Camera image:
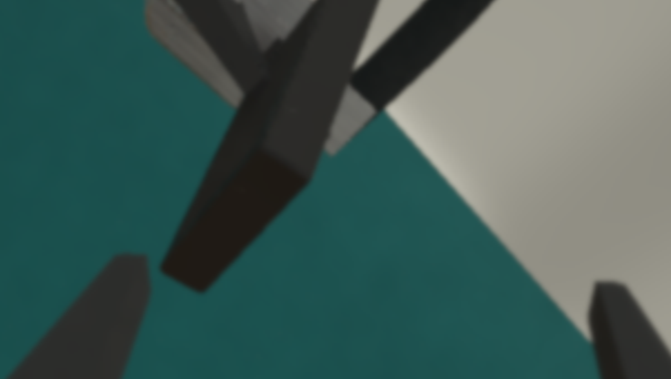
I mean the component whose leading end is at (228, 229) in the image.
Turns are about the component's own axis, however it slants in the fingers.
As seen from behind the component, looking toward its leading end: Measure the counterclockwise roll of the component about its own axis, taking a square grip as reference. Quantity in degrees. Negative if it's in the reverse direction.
-13
